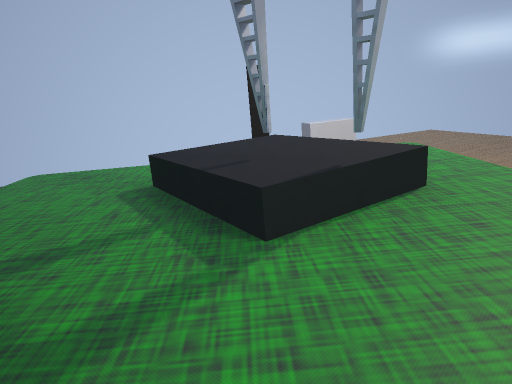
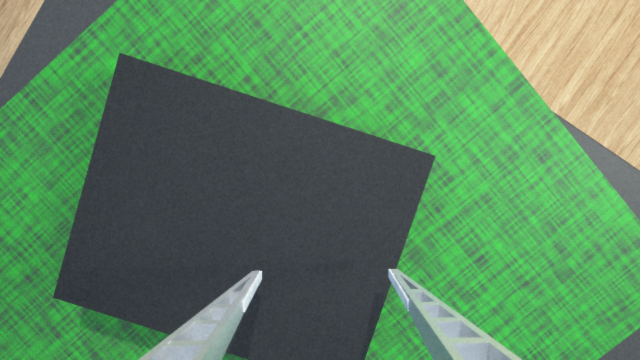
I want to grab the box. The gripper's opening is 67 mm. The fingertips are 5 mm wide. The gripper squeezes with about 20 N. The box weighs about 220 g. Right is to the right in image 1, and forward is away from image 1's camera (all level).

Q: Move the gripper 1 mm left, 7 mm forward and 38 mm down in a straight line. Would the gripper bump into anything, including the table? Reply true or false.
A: true
